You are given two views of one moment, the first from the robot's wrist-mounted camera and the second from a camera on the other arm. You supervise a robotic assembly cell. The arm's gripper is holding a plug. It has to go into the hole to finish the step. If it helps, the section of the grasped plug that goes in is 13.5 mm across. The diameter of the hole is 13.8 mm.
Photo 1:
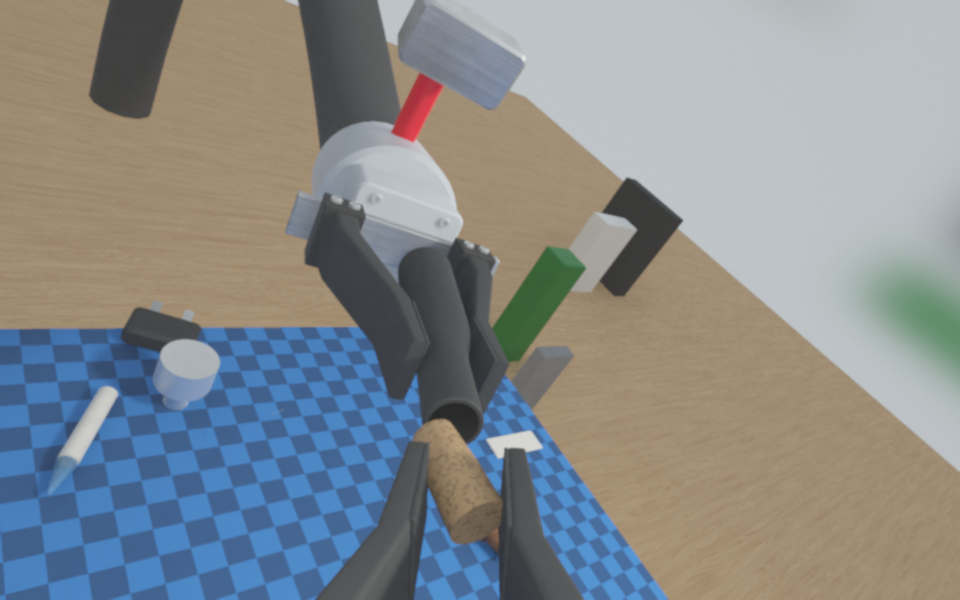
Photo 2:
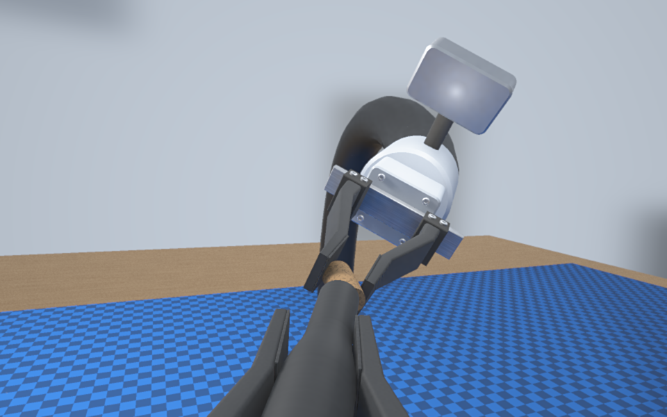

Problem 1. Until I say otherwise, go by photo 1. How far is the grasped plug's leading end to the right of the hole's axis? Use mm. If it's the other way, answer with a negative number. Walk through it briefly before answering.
Leading end at (432, 435), hole at (453, 424)
Gap along the axis ≈ 3.6 mm
Pushed straight in, it lands at (431, 427)
Its miss has a component of 22.3 px left
Scale that way ≈ 3.82 px/mm
Offset = 22.3 / 3.82 = 5.8 mm
Answer: -5.8
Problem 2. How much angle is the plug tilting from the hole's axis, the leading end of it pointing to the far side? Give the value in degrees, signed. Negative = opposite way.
-15
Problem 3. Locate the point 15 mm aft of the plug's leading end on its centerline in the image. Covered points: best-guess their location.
(456, 480)
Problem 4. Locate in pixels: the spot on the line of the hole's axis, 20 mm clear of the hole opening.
(463, 476)
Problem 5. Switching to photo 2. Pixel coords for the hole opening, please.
(339, 298)
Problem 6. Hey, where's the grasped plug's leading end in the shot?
(352, 300)
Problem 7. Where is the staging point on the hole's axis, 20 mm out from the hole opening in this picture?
(344, 276)
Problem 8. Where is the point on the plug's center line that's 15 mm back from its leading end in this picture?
(343, 285)
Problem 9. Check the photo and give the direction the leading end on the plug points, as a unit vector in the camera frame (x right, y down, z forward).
[0.23, 0.24, -0.94]
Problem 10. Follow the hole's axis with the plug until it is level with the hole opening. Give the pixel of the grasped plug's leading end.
(351, 305)
